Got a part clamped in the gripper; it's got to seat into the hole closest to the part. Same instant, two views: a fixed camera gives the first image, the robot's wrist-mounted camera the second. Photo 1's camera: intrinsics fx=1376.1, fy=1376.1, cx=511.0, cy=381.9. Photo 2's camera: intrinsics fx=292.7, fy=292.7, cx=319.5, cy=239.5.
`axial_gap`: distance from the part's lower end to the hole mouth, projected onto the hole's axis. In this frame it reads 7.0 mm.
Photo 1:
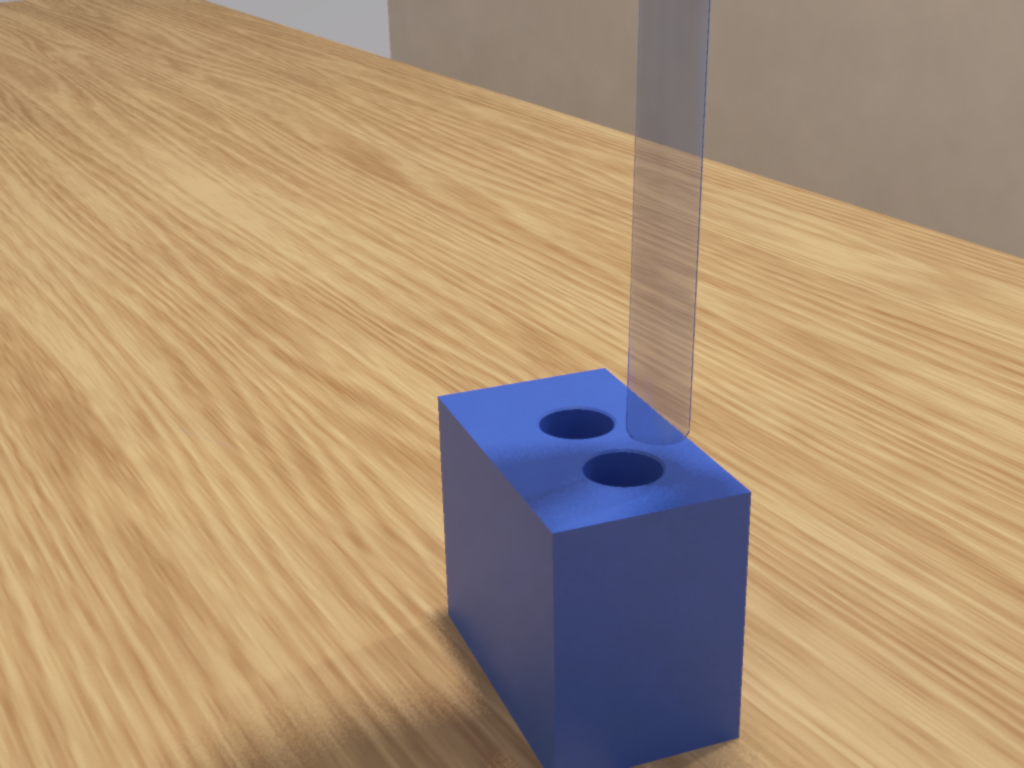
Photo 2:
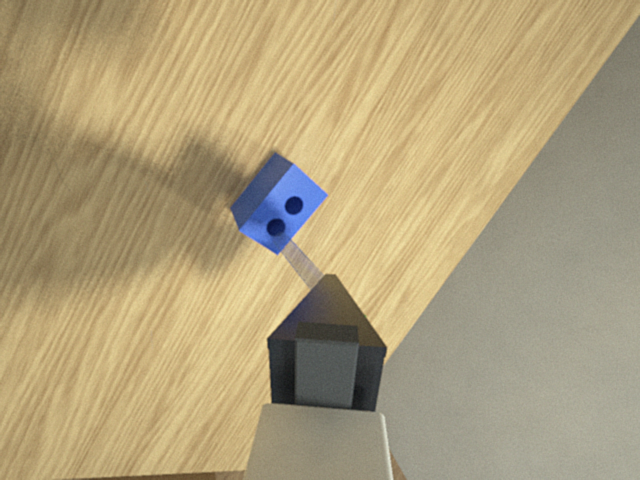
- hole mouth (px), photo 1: [623, 467]
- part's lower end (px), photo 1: [657, 434]
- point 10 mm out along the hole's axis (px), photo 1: [623, 414]
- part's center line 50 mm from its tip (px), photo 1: [669, 140]
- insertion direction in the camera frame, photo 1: [0.02, 0.92, 0.39]
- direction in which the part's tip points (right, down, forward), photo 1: [0.00, 0.94, 0.34]
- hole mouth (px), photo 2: [276, 227]
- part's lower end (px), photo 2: [280, 238]
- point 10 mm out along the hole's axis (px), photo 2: [279, 232]
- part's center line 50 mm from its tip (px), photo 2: [308, 272]
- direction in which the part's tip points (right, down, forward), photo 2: [-0.44, -0.39, 0.81]
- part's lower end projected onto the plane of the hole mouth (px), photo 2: [277, 234]
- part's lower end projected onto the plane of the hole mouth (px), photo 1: [657, 471]

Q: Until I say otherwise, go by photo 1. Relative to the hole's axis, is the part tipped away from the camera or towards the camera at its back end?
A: away

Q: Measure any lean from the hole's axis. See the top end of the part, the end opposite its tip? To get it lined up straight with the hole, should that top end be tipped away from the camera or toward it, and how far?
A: Toward the camera, 3 degrees.

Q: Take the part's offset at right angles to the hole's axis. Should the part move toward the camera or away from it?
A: away

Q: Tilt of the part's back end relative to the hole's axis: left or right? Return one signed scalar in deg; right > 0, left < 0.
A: 1

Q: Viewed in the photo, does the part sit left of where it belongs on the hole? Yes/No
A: No

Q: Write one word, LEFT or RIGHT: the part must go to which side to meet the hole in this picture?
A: LEFT

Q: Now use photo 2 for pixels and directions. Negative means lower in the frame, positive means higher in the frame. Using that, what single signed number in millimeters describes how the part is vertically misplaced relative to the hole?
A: -5.9 mm

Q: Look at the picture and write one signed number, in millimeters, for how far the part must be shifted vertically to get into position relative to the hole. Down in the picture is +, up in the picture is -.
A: -5.9 mm
